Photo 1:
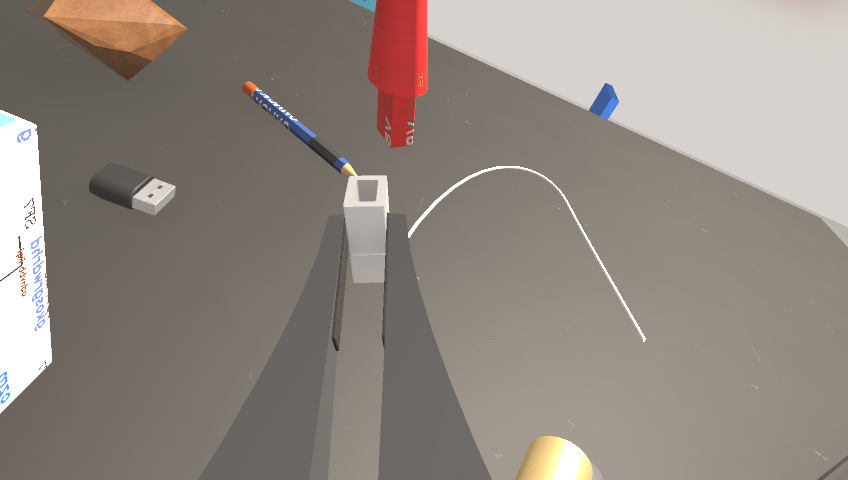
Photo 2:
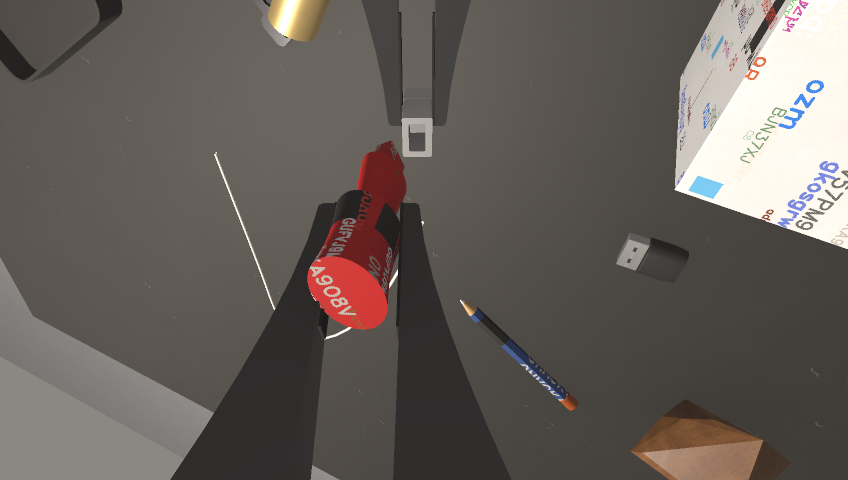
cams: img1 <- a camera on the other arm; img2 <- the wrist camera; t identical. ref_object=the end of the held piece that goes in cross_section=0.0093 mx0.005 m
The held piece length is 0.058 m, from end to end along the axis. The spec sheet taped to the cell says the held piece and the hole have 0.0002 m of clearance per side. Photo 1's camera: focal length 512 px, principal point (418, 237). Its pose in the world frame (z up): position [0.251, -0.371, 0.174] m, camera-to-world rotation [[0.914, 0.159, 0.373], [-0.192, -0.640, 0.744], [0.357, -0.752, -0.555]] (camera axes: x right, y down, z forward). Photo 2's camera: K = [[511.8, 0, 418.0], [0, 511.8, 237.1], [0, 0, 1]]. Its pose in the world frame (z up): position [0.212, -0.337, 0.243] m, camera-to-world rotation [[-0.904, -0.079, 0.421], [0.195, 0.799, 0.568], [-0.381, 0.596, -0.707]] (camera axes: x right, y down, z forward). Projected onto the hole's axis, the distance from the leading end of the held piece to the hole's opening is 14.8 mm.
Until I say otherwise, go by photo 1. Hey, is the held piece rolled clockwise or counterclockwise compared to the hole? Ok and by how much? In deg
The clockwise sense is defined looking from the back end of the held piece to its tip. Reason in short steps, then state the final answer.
Across its tip, its midline runs from (383, 138) to (404, 135)
Matched to the hole, that would run from (383, 136) to (404, 137)
So it's rolled about 22° counterclockwise
Final answer: 22 degrees counterclockwise
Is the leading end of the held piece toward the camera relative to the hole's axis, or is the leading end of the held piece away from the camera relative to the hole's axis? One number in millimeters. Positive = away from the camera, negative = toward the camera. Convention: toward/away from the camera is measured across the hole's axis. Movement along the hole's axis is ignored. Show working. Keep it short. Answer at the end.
Photo 1: tip at (394, 136), hole at (365, 190)
Photo 2: tip at (391, 155), hole at (417, 137)
Let g be the gap along the axis, d the offset away from photo 1's camera, and s the offset to the right in photo 1
s ≈ 7.2 mm
In photo 1 it looks 11.0 mm out along the axis: 0.85 g + 0.53 d - 0.02 s = 11.0
In photo 2 it looks 5.3 mm out along the axis: 0.47 g + 0.88 d + 0.11 s = 5.3
Solving: g = 14.9 mm, d = -2.8 mm
Final answer: -2.8
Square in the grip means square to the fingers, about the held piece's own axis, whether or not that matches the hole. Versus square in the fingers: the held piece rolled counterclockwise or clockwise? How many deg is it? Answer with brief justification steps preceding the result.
Across its tip, its midline runs from (383, 138) to (404, 135)
Square in the fingers, that would run from (383, 136) to (404, 137)
So it's rolled about 22° counterclockwise
Final answer: 22 degrees counterclockwise
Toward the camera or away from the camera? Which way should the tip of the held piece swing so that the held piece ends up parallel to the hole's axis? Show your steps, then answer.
If it were straight, the held piece would be seen about 64° from end-on
It's seen about 62° from end-on
Its back end leans 64 - 62 = 2° toward the camera, so its tip points away from the camera
Final answer: toward
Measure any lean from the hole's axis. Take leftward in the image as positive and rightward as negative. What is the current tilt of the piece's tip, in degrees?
6°
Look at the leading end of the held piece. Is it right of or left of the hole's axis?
right
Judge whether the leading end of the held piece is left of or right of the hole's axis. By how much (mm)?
7.2 mm right
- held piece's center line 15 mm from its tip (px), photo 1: (397, 69)
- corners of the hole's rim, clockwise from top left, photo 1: (356, 180), (378, 179), (375, 201), (352, 201)
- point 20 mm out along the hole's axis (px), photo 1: (358, 111)
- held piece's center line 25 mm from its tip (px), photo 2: (376, 203)
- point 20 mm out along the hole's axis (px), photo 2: (416, 171)
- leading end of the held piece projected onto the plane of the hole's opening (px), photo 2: (393, 132)
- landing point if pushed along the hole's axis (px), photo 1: (397, 194)
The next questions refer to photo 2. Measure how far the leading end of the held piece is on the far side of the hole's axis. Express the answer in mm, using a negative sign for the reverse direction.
-1.5
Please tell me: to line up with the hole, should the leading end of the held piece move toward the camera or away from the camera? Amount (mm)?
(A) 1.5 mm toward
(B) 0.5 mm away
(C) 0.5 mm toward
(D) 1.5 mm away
D
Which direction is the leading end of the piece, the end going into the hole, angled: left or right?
right
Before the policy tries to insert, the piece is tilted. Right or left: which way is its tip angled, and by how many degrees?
Right, 6 degrees
